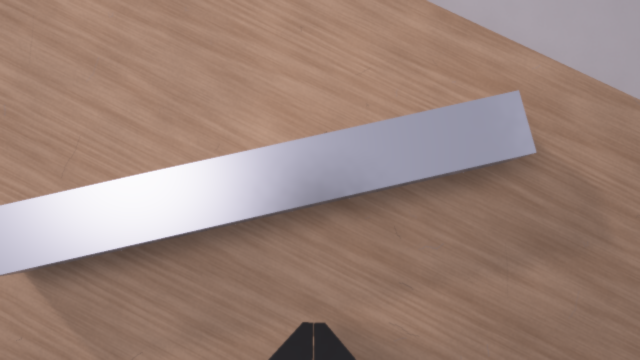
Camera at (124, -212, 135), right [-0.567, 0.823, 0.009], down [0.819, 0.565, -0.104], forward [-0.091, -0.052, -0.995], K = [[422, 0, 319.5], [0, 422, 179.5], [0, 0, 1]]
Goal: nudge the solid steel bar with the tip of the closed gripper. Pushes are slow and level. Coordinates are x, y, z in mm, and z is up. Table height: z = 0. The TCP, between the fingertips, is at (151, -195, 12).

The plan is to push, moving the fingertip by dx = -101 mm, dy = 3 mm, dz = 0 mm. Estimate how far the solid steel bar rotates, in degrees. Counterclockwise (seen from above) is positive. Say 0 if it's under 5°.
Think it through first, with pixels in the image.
The push goes from (313, 336) to (511, 59).
In the image, it goes mostly up.
The center of mass is at (259, 185).
The push's line passes right of the center of mass.
Pushing up, right of the center of mass, turns it counterclockwise.
Answer: 16
